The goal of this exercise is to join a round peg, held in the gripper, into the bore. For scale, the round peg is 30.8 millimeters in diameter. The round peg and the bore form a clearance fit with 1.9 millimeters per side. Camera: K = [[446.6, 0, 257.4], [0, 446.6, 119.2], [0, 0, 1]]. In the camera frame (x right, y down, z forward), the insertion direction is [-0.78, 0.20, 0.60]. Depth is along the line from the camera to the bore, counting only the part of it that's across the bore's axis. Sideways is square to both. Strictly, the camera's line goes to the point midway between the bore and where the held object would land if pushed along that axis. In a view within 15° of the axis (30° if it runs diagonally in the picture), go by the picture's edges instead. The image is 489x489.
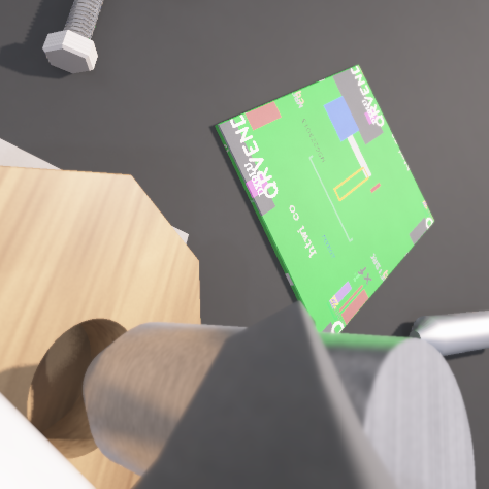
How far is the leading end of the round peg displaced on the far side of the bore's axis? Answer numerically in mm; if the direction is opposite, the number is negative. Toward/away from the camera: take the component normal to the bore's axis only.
0.1

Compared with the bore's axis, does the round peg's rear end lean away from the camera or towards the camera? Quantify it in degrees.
Towards, 7 deg

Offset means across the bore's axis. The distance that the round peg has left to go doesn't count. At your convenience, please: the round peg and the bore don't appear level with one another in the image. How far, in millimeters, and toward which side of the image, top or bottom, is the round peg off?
Toward the top, 2.3 mm

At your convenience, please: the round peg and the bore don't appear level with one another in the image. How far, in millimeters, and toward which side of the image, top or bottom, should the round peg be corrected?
Toward the bottom, 2.3 mm

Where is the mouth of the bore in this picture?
(89, 384)

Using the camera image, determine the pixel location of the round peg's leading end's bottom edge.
(100, 417)

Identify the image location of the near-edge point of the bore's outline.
(35, 370)

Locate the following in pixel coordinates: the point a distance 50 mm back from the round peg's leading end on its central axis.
(232, 411)

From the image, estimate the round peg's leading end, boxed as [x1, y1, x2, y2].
[82, 345, 141, 417]

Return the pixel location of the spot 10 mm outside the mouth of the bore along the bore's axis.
(109, 390)

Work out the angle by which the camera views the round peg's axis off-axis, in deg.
29 deg

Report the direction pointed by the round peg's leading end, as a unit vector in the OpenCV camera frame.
[-0.69, 0.27, 0.67]

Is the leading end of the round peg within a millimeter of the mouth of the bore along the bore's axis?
No

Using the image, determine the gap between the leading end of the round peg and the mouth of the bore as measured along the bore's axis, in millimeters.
10.0 mm

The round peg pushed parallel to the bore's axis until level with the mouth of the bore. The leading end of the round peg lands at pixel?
(92, 375)
